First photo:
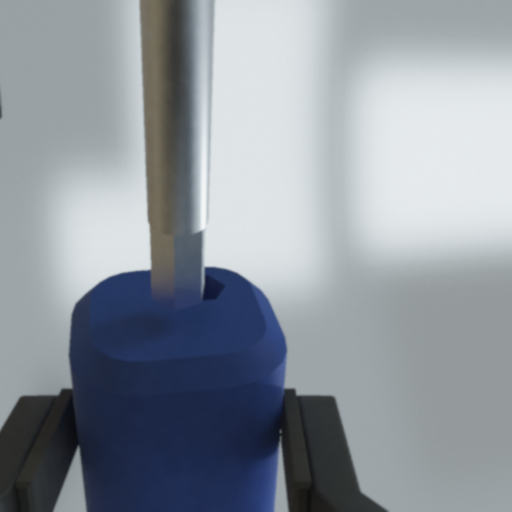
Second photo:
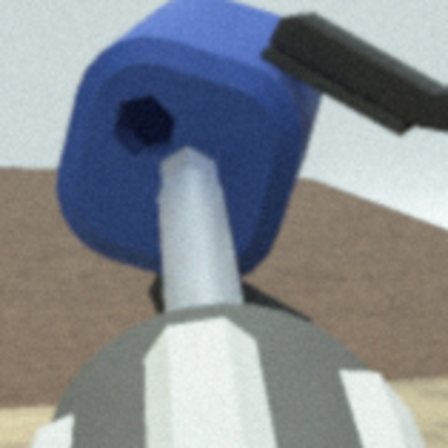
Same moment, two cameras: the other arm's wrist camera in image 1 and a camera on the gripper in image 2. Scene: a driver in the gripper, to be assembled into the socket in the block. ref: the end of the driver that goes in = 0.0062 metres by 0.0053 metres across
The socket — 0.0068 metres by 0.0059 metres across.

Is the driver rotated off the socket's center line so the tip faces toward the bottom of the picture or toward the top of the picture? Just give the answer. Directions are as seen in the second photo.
Up
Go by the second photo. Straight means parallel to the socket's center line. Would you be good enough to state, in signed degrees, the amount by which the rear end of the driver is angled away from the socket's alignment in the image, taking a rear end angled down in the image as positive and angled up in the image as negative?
+3°
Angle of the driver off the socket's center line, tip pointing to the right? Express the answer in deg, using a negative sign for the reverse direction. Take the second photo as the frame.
-8
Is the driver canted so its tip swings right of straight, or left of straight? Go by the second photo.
Left
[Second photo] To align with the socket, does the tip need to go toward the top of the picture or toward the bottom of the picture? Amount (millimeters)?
4.5 mm up
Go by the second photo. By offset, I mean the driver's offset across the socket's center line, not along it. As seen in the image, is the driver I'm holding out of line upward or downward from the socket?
downward
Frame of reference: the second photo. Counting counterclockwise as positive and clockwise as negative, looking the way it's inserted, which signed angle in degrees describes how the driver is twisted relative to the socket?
16°
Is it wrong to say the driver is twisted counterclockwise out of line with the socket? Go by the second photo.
No
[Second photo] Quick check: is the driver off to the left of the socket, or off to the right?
It's off to the right.
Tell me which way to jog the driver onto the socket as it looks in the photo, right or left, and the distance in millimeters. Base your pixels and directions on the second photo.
Left, 4.6 millimeters
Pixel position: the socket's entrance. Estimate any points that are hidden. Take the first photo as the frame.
x=198, y=287
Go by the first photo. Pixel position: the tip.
x=178, y=294
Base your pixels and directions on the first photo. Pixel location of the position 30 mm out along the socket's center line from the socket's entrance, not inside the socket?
x=198, y=26
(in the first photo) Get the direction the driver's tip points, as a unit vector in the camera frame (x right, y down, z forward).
[-0.05, 0.80, 0.59]
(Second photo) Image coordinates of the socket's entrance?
x=144, y=126
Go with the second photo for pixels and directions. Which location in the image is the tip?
x=188, y=175
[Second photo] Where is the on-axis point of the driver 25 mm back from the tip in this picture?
x=196, y=240
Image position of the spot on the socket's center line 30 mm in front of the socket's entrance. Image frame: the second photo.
x=95, y=181
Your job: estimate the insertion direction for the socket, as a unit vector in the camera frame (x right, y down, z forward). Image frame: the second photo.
[-0.02, -0.32, 0.95]
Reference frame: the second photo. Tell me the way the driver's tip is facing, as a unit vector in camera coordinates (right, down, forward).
[-0.16, -0.36, 0.92]
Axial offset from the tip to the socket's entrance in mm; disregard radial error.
2.7 mm
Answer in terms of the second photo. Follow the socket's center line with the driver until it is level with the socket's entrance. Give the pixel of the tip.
x=191, y=171
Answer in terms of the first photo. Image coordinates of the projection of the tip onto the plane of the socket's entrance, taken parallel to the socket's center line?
x=178, y=315
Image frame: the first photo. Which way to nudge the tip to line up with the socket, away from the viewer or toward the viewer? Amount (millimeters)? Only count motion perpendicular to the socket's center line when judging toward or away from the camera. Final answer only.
6.0 mm away
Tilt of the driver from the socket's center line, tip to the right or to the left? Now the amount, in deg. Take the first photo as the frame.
1 deg left
